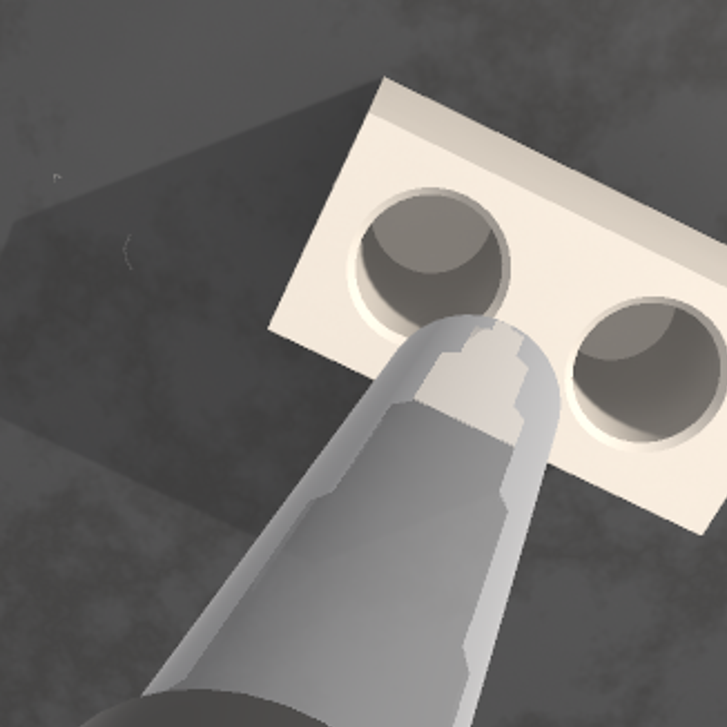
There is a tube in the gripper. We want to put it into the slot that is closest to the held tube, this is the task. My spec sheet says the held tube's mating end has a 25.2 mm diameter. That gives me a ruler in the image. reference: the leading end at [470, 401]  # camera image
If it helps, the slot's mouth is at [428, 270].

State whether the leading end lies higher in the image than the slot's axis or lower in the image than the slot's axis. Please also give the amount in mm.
Lower, 4.6 mm
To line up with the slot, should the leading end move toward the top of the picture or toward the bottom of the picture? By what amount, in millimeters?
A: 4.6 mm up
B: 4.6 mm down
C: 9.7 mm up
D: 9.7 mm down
A
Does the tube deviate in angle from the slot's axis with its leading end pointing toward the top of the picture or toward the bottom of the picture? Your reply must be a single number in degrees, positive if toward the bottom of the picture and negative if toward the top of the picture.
0.6
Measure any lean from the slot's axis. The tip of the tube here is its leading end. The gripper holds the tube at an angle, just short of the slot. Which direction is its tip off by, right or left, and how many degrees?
Right, 8.5 degrees
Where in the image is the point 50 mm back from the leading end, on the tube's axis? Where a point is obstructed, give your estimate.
[408, 527]
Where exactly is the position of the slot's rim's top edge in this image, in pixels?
[431, 196]
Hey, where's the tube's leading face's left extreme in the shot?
[391, 395]
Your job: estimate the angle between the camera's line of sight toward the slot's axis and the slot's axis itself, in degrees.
12.2°
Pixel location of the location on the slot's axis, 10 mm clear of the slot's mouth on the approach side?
[427, 283]
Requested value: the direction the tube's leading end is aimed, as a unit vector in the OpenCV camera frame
[0.26, -0.37, 0.89]
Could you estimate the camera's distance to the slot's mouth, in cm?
27.1 cm
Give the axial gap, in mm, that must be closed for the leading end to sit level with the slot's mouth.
Hard to tell from nearly end-on: about 56 to 85 mm. A look from the side would settle it.
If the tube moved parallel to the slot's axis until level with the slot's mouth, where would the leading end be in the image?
[466, 297]
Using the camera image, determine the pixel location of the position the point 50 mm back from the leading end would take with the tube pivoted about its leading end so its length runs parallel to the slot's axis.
[475, 536]
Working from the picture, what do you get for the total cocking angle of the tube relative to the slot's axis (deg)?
8.6°
